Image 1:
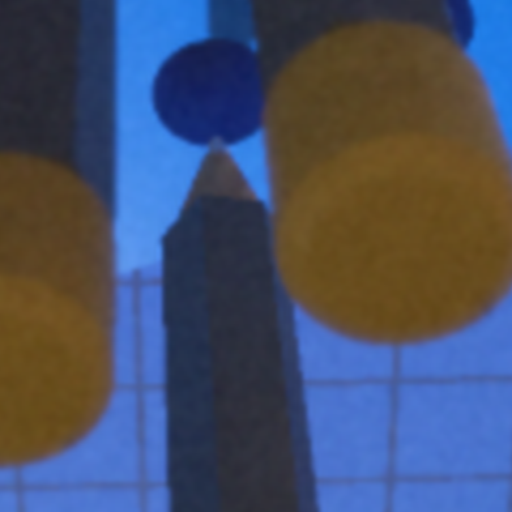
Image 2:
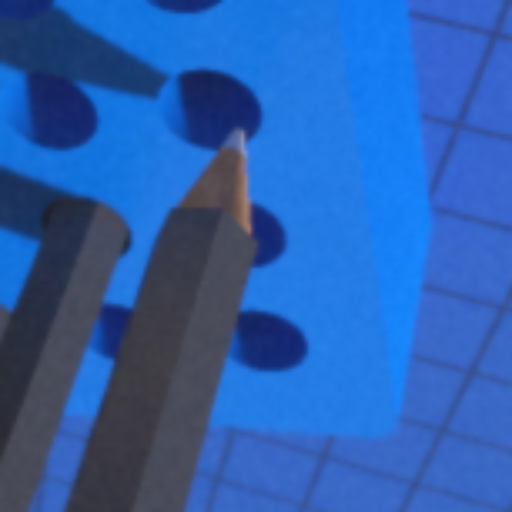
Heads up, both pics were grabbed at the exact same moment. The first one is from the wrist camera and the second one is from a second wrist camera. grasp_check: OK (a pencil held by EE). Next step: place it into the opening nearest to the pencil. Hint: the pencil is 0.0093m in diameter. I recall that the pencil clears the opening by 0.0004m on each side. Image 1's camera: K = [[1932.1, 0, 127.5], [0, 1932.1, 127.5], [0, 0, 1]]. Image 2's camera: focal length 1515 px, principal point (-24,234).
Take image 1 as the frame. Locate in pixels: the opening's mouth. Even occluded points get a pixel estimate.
(214,93)
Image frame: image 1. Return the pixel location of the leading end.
(216,141)
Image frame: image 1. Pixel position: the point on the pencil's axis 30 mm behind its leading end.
(233,374)
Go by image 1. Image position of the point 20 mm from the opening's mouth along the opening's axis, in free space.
(225,233)
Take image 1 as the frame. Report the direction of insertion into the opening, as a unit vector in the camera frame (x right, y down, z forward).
[0.00, -0.51, 0.86]
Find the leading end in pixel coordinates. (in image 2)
(238,133)
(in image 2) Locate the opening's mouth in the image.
(209,110)
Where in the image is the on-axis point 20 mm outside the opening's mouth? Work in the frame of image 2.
(160,260)
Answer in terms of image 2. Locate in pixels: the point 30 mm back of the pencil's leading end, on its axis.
(164,375)
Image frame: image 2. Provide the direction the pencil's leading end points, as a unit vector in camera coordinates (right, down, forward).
[0.31, -0.70, 0.65]
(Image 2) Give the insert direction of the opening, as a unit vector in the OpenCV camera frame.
[0.31, -0.70, 0.65]
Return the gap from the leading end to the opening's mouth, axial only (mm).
2.0 mm
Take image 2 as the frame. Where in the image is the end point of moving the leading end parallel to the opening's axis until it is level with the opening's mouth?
(243,118)
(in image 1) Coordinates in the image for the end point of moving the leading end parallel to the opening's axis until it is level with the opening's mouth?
(215,128)
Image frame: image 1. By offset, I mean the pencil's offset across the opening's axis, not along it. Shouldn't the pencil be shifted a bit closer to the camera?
Yes
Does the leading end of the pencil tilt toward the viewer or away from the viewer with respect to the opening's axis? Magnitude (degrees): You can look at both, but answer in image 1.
0°
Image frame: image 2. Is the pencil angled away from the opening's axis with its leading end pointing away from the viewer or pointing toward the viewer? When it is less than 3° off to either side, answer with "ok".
ok
